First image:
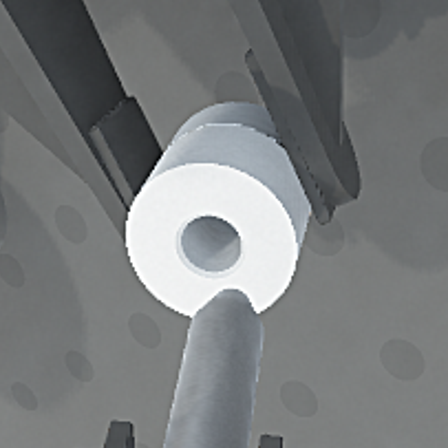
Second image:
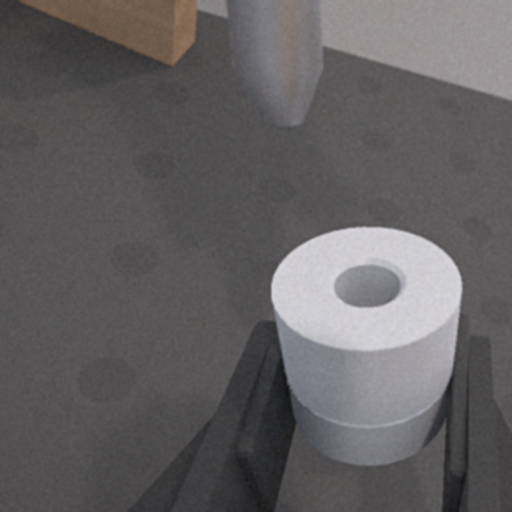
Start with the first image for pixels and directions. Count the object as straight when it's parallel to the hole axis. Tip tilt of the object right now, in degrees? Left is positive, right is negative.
+7°
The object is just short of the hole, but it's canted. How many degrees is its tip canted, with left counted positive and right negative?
+7°
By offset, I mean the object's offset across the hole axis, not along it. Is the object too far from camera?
No
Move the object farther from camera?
Yes
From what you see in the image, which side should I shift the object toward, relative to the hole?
The left
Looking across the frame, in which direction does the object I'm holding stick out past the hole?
To the right.
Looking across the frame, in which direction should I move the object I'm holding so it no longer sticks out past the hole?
To the left.
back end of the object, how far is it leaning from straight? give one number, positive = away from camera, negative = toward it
+7°
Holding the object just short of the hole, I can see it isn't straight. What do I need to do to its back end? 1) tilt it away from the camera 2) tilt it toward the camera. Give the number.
2
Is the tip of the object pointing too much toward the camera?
Yes
